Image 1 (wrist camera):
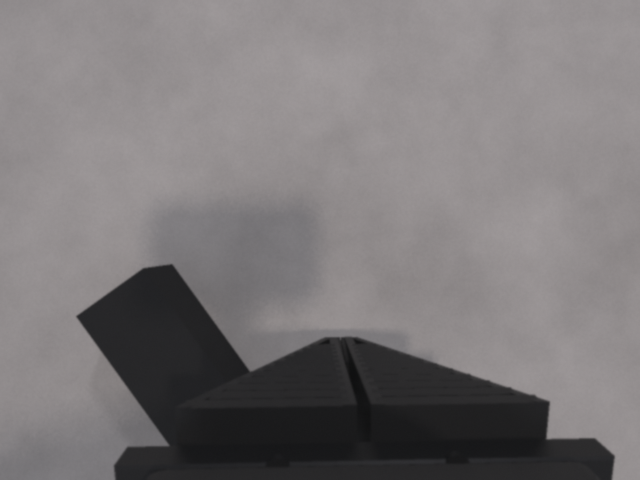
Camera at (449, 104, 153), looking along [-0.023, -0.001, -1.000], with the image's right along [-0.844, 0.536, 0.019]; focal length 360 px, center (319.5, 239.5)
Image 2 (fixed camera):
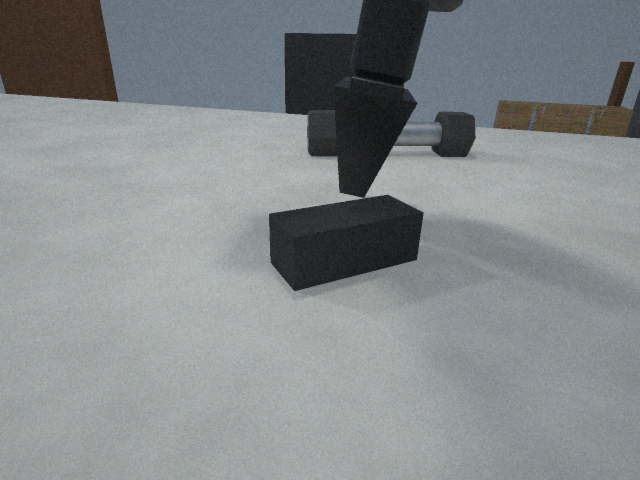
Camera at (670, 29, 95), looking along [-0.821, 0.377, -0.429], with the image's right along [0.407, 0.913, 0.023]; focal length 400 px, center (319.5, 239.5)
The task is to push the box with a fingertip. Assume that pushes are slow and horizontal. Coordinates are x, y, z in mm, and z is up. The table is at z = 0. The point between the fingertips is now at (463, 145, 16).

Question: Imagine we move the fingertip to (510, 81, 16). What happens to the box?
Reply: It slides, and turns counterclockwise by about 25° (seen from above).

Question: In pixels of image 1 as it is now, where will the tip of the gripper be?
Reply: (144, 279)

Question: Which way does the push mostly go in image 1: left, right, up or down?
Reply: left

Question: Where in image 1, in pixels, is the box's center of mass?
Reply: (180, 359)

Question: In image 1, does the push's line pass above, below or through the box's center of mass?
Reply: Above it

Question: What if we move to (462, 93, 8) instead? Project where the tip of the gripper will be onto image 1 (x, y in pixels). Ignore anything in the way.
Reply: (271, 239)

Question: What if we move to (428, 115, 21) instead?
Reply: (378, 238)

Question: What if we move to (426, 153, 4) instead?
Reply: (423, 315)

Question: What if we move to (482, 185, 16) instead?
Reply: (355, 472)
